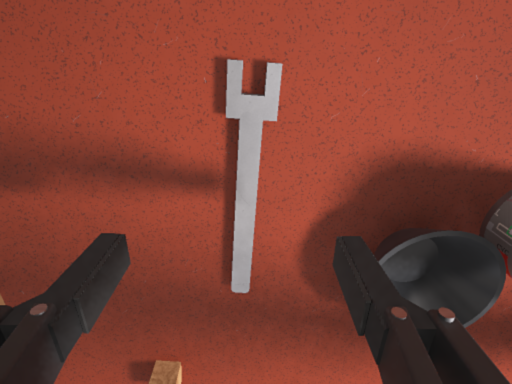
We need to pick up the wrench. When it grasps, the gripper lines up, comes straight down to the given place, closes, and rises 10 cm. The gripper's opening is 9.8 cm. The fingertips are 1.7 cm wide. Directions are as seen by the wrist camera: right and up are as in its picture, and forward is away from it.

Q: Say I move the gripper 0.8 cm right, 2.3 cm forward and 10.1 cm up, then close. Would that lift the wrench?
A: Yes.

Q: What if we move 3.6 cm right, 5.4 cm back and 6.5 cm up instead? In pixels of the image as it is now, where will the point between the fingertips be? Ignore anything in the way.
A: [336, 65]

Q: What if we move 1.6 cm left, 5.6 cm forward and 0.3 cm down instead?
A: [214, 237]

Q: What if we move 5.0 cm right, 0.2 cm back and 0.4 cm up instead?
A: [337, 242]

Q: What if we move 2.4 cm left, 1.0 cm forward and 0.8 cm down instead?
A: [186, 261]
